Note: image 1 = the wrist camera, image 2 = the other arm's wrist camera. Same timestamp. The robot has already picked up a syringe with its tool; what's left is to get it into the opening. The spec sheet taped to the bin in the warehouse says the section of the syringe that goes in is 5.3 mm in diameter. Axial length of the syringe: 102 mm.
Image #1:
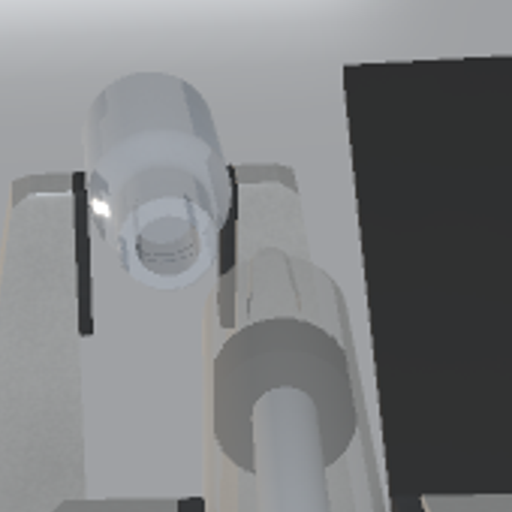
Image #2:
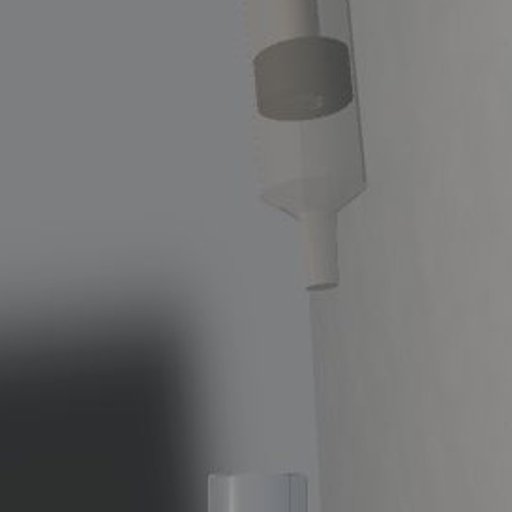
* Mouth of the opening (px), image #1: (168,246)
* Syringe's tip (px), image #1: (269,266)
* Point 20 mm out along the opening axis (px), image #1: (182,323)
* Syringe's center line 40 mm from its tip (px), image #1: (291,480)
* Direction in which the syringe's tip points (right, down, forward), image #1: [0.01, -0.34, 0.94]
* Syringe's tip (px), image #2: (322,287)
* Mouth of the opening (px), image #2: (257,474)
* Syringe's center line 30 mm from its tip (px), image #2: (300,57)
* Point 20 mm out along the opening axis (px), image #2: (257,307)
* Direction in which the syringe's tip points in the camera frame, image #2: [0.09, 1.00, -0.05]
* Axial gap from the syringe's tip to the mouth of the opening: 24 mm
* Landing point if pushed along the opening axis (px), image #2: (323,476)
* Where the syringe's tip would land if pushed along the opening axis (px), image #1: (242,178)
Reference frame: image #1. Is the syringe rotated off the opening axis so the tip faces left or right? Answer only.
Right
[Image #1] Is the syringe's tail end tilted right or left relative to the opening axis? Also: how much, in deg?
Left, 5°
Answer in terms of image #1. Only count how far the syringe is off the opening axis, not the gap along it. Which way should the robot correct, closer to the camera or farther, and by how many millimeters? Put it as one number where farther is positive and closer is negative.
+6 mm
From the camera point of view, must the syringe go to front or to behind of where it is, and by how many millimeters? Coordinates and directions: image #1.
To behind, 6 mm
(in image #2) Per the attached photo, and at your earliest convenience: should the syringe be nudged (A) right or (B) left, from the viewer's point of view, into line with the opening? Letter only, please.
B
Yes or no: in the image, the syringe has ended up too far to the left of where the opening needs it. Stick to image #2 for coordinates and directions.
No
